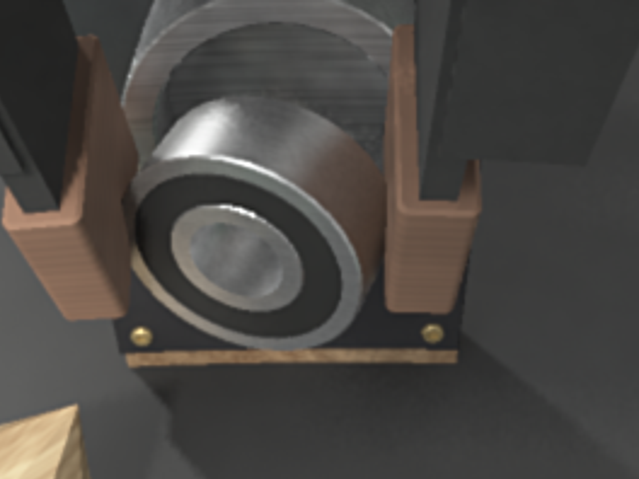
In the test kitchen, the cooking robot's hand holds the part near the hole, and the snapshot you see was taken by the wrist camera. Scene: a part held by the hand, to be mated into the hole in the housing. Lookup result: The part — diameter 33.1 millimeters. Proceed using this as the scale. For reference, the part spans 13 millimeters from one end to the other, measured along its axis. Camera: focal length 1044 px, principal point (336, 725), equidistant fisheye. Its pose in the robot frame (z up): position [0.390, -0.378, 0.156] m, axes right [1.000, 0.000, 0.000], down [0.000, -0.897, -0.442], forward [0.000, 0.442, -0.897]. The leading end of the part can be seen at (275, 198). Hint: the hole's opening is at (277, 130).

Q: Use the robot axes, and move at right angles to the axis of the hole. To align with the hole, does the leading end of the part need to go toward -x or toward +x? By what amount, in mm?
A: 0.0 mm
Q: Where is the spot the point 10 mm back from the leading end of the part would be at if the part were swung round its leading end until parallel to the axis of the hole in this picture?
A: (272, 242)
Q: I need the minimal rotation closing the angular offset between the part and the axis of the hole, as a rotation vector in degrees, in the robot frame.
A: [-5, 0, 20]
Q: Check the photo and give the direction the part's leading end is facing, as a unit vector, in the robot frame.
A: [0.34, 0.94, 0.08]
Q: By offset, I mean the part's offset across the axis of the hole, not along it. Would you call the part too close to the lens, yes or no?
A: No
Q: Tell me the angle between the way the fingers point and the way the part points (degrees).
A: 70°
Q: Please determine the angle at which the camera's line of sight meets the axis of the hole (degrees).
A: 31°
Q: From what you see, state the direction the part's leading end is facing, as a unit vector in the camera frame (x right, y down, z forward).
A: [0.34, -0.88, 0.34]
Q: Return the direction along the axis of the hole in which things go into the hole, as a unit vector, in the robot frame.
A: [0.00, 1.00, 0.00]
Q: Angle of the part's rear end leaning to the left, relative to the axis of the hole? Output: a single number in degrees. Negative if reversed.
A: 19
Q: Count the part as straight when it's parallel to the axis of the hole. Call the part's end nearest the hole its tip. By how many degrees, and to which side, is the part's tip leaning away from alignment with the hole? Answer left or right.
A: 19 degrees, right
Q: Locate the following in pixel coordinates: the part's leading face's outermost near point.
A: (277, 100)
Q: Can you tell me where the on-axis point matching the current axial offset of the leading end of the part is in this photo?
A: (273, 177)
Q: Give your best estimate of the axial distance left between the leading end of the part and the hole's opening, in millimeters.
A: 12.3 mm
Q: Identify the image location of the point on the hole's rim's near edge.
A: (286, 26)
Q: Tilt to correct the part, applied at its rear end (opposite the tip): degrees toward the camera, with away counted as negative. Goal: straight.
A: 7°
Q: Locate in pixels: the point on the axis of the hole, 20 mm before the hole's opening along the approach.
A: (271, 210)
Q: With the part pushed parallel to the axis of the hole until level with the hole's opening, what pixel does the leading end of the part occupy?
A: (279, 150)
